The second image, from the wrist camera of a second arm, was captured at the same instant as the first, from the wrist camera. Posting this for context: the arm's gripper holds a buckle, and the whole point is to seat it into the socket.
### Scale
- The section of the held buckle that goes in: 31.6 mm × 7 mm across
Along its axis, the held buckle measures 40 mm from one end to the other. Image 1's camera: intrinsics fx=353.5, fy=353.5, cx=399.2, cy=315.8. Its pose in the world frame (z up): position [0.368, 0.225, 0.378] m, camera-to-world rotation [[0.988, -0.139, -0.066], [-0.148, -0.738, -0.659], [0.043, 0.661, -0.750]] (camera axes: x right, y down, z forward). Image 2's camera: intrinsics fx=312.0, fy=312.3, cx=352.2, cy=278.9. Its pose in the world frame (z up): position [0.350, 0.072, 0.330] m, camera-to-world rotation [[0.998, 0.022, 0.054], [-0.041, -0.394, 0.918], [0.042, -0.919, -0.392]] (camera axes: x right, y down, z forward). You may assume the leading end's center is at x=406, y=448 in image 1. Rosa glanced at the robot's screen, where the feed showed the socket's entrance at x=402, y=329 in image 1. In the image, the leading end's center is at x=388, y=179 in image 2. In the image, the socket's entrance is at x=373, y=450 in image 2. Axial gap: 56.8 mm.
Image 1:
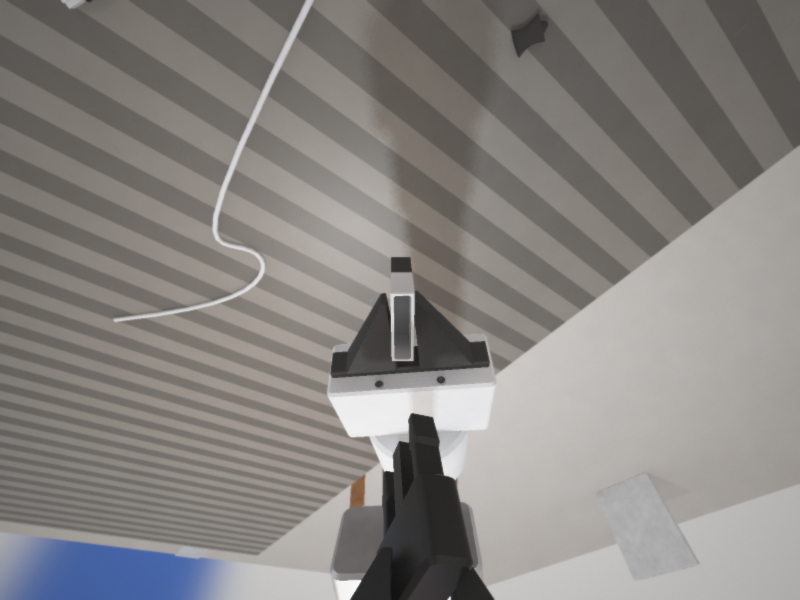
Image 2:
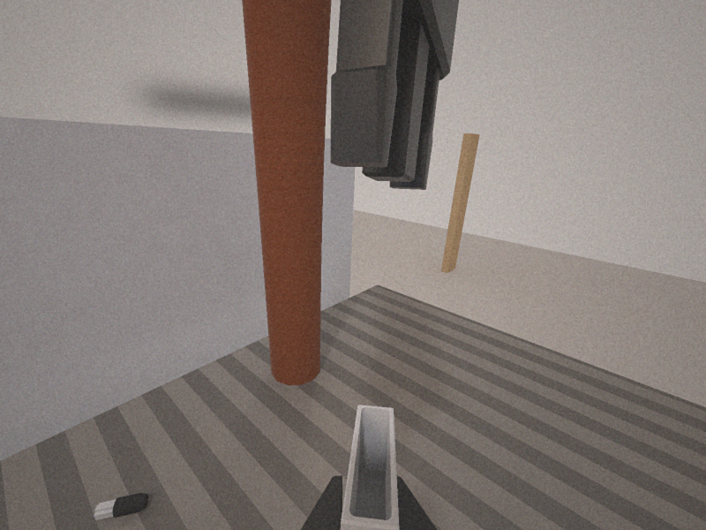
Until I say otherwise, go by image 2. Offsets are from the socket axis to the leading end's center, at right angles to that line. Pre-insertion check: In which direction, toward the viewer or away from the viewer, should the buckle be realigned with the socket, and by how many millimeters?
Away from the viewer, 7 mm
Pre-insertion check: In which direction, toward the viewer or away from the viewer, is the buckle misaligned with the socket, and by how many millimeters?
Toward the viewer, 7 mm
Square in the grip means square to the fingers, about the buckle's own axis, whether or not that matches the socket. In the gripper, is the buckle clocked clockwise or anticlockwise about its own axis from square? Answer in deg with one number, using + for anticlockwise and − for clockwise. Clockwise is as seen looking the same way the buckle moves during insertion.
-18
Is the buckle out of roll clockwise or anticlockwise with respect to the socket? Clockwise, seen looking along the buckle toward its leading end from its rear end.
Clockwise
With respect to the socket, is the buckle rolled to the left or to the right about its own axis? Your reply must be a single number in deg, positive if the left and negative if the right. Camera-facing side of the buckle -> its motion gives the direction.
18
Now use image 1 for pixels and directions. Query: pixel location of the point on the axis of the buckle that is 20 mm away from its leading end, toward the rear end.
x=412, y=513
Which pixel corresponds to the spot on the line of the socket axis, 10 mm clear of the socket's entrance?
x=403, y=342
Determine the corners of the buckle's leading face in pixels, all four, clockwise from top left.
x=411, y=412, x=434, y=417, x=402, y=480, x=382, y=476
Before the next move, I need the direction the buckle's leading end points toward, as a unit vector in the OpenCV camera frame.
[-0.06, -0.49, 0.87]
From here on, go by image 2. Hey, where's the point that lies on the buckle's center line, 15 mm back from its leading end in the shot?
x=398, y=78
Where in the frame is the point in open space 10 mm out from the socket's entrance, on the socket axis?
x=375, y=410
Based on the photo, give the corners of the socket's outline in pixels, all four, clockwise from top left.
x=361, y=406, x=389, y=409, x=391, y=521, x=348, y=515
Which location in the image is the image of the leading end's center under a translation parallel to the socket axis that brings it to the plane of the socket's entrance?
x=372, y=477
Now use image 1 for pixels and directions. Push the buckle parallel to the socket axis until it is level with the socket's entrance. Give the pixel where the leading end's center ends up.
x=402, y=343
